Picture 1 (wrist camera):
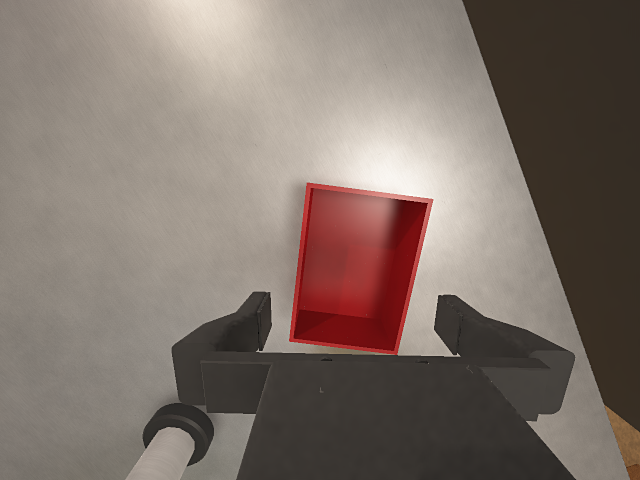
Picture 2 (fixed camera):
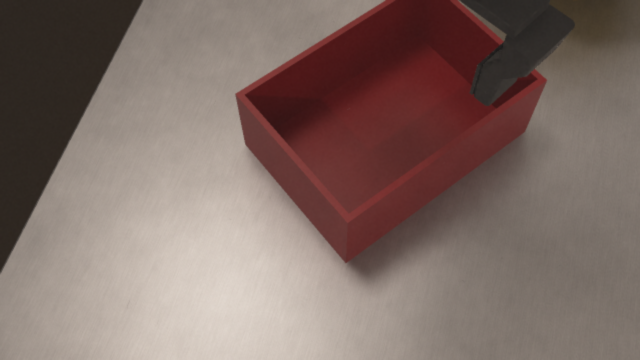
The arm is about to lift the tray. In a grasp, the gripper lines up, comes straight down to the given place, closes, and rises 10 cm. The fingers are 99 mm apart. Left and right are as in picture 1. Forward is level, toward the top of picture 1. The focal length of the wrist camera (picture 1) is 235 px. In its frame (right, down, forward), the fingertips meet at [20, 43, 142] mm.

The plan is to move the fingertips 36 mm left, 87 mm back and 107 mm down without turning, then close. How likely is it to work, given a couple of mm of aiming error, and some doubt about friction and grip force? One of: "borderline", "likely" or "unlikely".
unlikely

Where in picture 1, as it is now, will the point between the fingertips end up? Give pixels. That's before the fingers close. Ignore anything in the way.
[307, 331]

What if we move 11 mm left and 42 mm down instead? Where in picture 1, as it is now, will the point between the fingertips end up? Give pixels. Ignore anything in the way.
[332, 282]

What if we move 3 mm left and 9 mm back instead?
[347, 323]

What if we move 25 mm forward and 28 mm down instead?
[349, 256]

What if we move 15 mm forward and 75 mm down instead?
[343, 252]

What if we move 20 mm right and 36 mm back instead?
[382, 362]

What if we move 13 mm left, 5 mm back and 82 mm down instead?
[328, 271]

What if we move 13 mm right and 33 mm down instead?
[364, 288]

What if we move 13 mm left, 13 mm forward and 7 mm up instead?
[332, 296]
